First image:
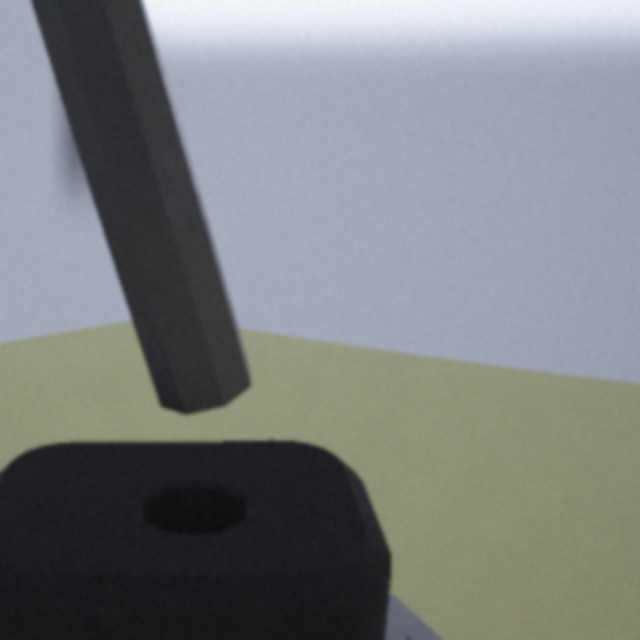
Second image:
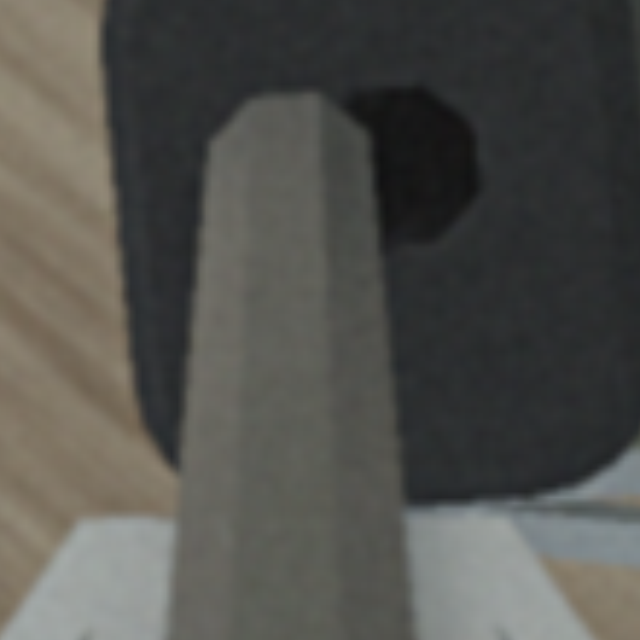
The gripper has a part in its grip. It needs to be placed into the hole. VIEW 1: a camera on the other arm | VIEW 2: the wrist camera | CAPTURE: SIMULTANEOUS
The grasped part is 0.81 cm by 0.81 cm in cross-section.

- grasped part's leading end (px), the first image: [206, 387]
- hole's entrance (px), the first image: [193, 506]
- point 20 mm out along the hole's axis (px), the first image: [191, 282]
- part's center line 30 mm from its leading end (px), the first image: [104, 55]
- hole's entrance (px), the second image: [397, 167]
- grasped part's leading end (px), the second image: [291, 169]
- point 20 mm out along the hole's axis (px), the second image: [344, 206]
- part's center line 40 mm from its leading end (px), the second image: [292, 522]
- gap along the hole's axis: 9.5 mm
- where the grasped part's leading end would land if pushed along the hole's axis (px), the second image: [319, 153]
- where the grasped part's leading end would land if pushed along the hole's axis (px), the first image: [206, 485]
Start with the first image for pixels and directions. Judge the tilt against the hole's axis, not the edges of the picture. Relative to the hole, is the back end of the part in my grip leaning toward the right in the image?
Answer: No
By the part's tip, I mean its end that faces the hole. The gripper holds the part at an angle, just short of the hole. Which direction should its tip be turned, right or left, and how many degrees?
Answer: Left, 15 degrees
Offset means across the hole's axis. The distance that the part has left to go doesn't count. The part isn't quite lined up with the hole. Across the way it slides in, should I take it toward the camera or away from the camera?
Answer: toward
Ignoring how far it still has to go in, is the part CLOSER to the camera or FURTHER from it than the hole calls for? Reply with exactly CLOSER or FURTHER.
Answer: FURTHER
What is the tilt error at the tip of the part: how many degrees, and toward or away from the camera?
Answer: 8° away from the camera
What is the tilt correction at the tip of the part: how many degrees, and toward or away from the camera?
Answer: 8° toward the camera
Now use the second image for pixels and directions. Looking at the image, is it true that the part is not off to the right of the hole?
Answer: Yes
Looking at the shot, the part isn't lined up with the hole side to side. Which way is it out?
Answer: Left
